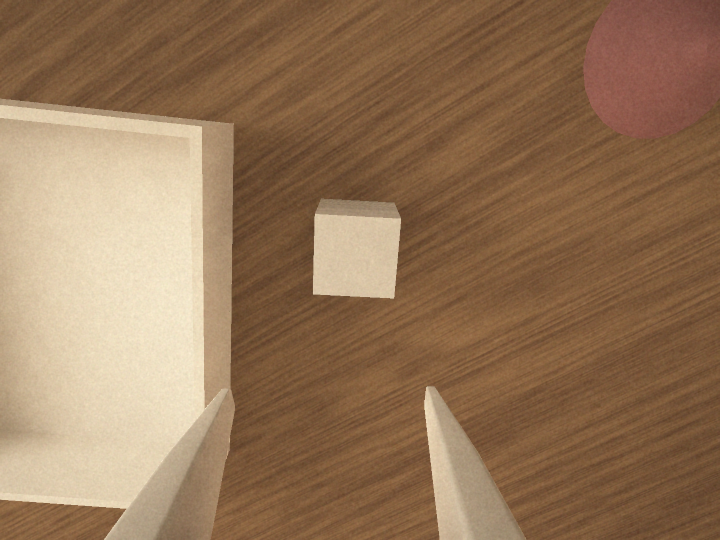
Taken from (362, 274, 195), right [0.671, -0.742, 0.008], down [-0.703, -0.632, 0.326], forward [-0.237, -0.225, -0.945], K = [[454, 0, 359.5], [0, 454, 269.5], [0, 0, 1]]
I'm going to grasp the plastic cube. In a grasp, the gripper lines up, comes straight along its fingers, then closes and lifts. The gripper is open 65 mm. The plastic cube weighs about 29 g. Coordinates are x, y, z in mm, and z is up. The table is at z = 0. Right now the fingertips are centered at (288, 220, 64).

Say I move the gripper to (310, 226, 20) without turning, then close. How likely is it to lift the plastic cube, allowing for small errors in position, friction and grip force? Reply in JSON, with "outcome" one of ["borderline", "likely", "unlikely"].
{"outcome": "borderline"}

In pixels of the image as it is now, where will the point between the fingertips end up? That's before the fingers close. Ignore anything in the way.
(356, 291)

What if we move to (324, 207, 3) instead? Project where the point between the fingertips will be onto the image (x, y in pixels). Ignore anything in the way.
(409, 283)

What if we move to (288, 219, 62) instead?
(330, 392)

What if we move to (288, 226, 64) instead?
(315, 386)

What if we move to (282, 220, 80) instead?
(313, 440)

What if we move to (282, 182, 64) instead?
(396, 466)

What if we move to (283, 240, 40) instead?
(284, 337)

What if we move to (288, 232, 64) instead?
(301, 375)

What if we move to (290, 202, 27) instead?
(369, 365)
